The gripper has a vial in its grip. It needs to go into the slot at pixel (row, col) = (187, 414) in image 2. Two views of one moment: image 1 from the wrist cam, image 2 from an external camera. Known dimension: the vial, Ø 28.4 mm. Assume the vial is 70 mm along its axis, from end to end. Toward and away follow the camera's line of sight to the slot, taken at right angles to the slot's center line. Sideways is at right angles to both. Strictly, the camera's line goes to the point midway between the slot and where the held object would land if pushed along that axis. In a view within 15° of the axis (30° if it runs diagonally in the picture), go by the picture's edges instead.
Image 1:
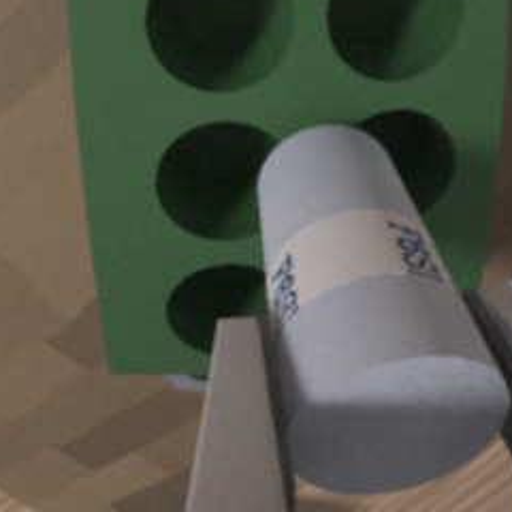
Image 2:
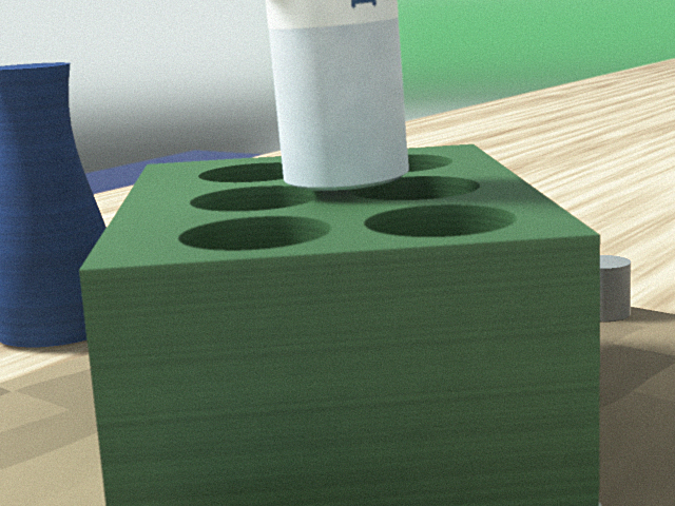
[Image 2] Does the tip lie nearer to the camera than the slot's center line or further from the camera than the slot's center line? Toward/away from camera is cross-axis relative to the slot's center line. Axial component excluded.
nearer

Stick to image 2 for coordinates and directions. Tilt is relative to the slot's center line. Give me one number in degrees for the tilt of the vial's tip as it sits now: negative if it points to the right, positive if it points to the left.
-2°

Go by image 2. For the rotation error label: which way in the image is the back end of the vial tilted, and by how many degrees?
Left, 2°

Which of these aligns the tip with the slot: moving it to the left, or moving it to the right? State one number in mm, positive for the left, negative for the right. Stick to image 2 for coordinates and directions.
-15.3

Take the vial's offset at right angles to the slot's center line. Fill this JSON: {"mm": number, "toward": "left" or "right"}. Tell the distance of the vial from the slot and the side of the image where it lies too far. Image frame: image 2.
{"mm": 15.3, "toward": "left"}

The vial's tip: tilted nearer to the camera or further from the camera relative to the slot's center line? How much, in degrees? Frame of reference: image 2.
further, 1°

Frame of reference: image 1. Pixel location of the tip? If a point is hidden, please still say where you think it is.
[325, 183]

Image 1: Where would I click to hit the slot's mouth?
[391, 171]

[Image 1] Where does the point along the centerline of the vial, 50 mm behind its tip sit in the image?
[371, 338]

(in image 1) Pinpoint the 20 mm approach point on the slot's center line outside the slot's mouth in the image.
[418, 215]

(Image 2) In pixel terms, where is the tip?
[346, 178]

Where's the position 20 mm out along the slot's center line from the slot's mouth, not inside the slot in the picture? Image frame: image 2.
[411, 99]

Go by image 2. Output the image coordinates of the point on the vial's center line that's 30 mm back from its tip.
[335, 44]

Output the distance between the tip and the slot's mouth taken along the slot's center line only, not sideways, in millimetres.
3.1 mm

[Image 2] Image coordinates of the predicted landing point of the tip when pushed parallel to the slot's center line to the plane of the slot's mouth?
[347, 191]

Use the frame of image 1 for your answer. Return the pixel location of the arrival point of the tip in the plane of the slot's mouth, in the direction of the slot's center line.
[323, 176]

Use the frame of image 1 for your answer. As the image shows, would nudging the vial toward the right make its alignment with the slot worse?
No

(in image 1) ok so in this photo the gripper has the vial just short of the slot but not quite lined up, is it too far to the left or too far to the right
too far to the left
